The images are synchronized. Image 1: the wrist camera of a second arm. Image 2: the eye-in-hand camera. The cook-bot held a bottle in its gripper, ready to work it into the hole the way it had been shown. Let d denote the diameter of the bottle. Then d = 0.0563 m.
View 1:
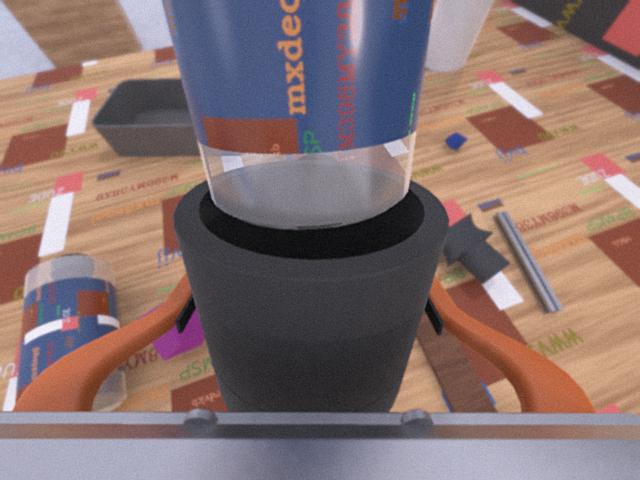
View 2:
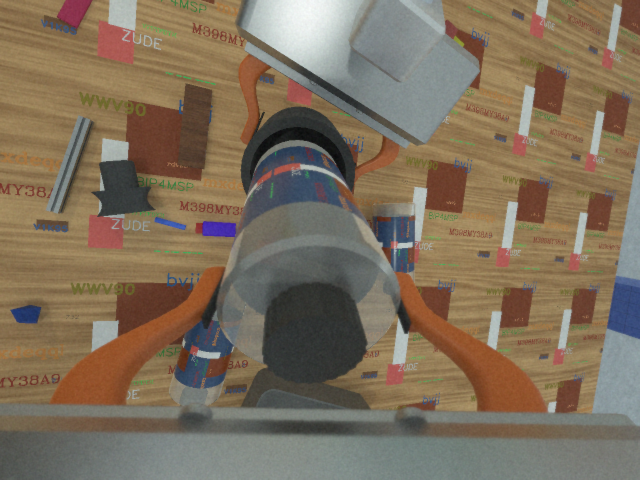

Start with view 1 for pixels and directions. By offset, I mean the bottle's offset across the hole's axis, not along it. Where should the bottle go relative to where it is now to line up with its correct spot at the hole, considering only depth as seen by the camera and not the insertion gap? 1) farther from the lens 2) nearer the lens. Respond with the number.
2

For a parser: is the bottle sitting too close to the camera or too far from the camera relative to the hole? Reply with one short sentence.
It is too far from the camera.

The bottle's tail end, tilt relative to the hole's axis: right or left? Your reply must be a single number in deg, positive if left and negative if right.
4

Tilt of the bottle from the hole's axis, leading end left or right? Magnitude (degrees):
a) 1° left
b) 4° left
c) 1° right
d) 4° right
d
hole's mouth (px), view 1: (312, 195)
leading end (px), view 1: (310, 185)
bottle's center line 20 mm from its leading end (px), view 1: (306, 114)
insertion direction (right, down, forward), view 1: [-0.02, 0.86, 0.51]
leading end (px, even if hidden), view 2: (297, 183)
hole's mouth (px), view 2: (298, 177)
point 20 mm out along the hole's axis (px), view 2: (298, 187)
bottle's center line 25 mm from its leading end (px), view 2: (298, 198)
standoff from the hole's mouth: 1.8 mm
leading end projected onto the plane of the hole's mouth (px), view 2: (297, 182)
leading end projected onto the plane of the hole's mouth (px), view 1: (310, 191)

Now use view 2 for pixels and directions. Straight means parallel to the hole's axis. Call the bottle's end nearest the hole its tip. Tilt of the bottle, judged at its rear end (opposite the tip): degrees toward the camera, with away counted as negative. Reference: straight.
-2°

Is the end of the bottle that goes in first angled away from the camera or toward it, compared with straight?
toward

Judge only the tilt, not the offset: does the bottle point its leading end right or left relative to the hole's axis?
left

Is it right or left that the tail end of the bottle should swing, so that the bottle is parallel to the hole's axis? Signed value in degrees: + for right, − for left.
-3
